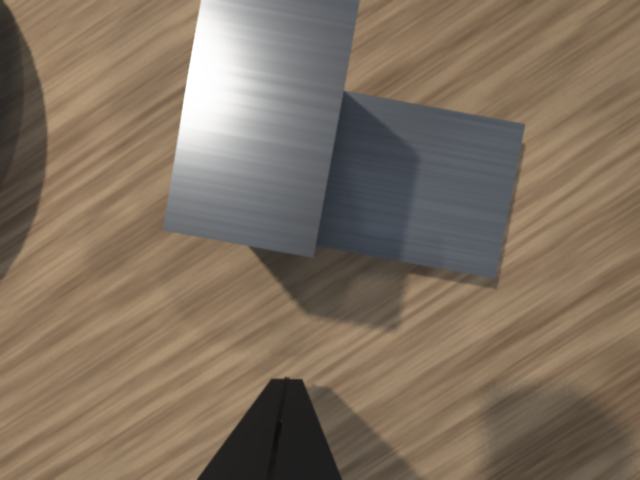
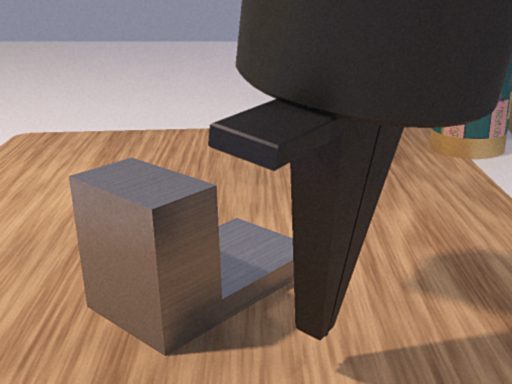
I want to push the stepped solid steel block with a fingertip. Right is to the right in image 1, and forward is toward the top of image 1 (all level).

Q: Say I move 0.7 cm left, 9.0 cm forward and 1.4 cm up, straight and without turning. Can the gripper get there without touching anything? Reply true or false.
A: false

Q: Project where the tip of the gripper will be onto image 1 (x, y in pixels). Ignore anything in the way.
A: [255, 99]

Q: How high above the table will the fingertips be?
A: 3.2 cm
